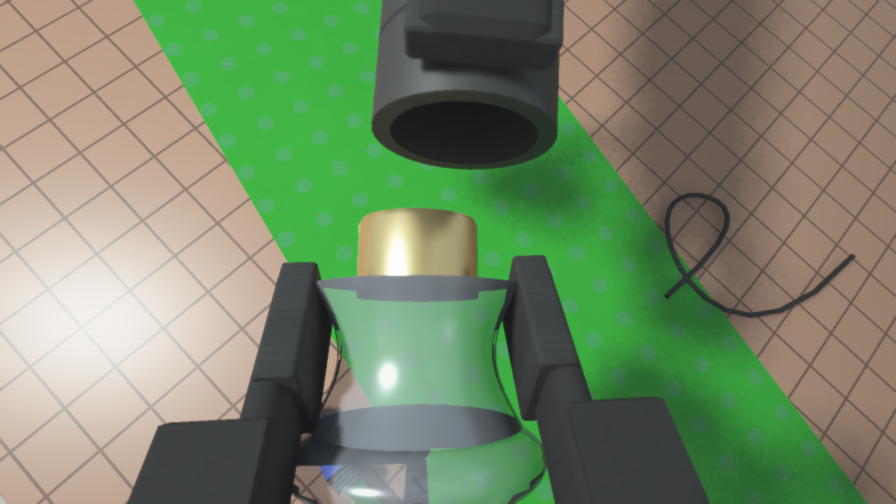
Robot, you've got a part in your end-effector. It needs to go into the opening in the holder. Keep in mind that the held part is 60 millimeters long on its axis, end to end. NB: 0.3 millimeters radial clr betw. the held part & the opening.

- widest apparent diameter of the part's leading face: 113 px
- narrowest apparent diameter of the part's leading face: 26 px
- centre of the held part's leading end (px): (418, 222)
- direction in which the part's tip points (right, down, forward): [0.00, -0.99, 0.15]
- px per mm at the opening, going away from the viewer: 2.1
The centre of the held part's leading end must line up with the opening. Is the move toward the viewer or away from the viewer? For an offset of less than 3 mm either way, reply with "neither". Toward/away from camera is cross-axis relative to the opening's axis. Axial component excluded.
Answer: toward
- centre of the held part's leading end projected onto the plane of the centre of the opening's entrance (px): (422, 172)
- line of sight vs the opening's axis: 66 deg
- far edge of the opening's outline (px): (458, 163)
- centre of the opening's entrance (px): (463, 137)
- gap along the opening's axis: 12.8 mm
